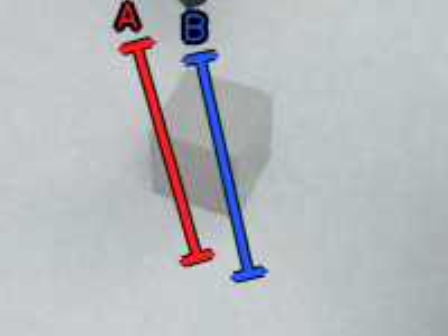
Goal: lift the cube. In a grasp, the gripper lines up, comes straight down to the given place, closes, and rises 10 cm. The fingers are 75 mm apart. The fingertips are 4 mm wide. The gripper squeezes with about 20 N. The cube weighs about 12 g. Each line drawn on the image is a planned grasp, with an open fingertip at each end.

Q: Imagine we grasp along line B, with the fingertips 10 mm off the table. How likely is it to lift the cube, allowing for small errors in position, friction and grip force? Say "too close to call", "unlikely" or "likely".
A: likely
